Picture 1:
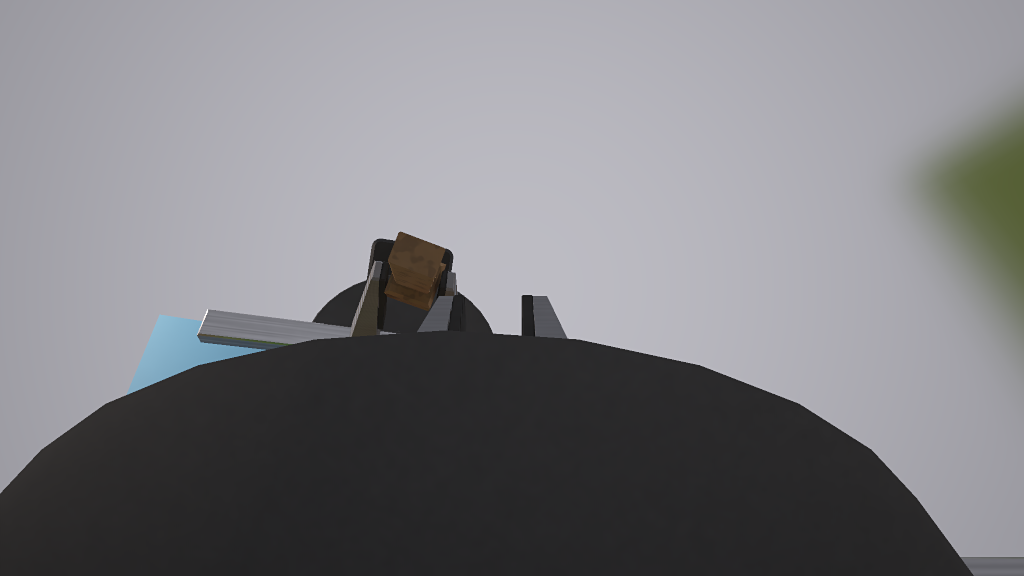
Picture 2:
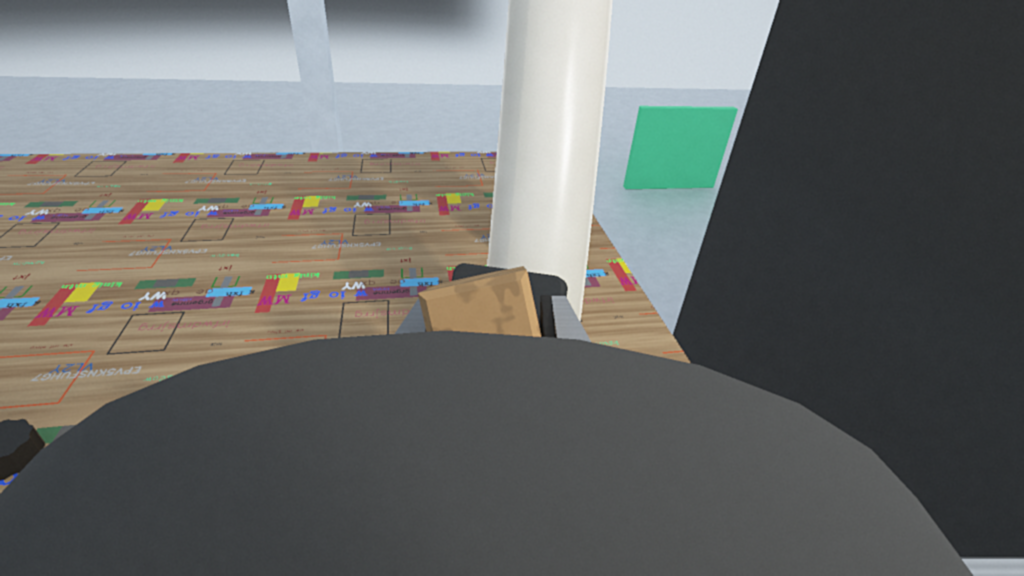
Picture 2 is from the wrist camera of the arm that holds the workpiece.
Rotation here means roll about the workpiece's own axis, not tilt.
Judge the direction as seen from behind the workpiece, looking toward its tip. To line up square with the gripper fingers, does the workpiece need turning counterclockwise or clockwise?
clockwise

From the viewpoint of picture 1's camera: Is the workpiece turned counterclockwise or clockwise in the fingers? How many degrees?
clockwise, 12 degrees

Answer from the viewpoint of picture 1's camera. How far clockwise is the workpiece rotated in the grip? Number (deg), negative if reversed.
+12
